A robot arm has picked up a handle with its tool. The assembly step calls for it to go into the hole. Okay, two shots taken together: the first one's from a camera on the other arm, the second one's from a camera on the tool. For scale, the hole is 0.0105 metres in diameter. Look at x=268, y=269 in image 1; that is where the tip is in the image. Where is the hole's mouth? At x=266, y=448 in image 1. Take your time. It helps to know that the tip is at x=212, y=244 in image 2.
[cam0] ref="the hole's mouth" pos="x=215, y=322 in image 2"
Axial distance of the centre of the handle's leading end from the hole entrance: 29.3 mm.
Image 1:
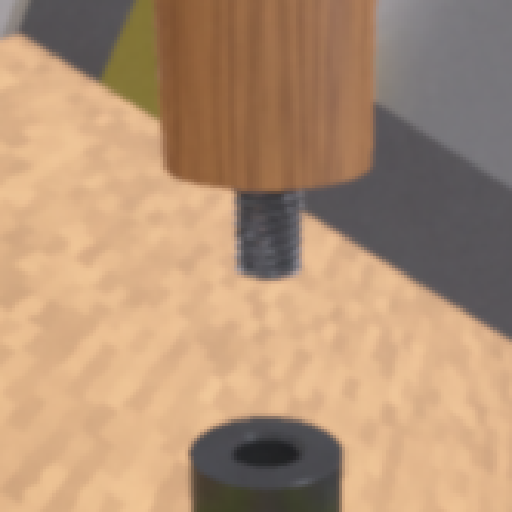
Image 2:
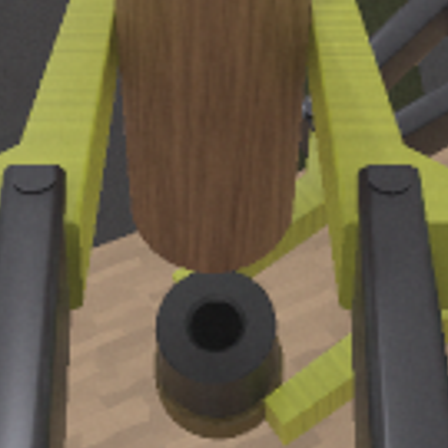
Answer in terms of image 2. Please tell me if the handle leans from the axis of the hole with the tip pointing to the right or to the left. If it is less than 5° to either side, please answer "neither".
neither
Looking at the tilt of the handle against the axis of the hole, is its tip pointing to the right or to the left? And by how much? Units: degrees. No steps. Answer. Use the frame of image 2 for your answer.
left, 2°
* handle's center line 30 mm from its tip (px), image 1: x=265, y=48
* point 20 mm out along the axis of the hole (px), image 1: x=266, y=328
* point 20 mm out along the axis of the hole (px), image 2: x=212, y=273
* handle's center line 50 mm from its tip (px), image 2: x=212, y=74
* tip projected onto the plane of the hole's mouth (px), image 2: x=217, y=319
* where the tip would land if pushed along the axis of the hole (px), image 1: x=268, y=450
